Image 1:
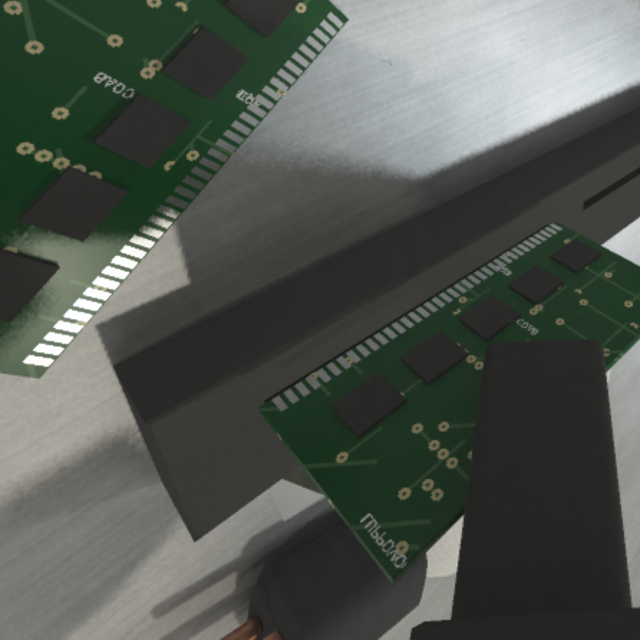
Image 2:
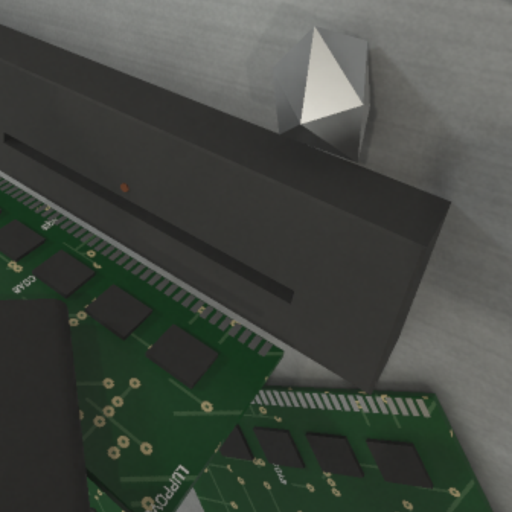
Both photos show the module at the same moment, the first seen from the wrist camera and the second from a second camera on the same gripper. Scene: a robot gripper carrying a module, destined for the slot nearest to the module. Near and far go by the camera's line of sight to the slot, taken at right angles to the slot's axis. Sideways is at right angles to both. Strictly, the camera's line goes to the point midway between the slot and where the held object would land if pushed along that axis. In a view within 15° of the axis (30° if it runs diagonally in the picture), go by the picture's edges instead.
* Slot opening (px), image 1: [436, 299]
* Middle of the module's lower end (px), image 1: [438, 296]
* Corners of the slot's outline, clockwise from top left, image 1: [265, 399], [548, 223], [548, 233], [268, 411]
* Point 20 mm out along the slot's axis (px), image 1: [492, 343]
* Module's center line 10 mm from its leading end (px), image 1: [467, 318]
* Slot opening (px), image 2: [123, 203]
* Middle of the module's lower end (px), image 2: [115, 249]
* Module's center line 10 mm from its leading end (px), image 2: [86, 272]
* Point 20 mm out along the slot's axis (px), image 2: [63, 245]
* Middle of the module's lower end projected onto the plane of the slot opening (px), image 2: [132, 236]
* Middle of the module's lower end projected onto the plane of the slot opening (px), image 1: [421, 283]
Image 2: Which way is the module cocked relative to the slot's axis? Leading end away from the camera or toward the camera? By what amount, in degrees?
1° toward
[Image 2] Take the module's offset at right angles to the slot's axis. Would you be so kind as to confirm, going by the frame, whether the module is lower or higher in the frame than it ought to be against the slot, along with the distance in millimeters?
Lower, 6.8 mm
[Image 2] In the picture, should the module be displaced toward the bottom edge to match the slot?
No
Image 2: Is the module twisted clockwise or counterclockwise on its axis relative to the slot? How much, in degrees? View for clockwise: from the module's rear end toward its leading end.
0°
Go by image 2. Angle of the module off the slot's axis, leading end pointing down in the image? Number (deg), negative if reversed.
-1
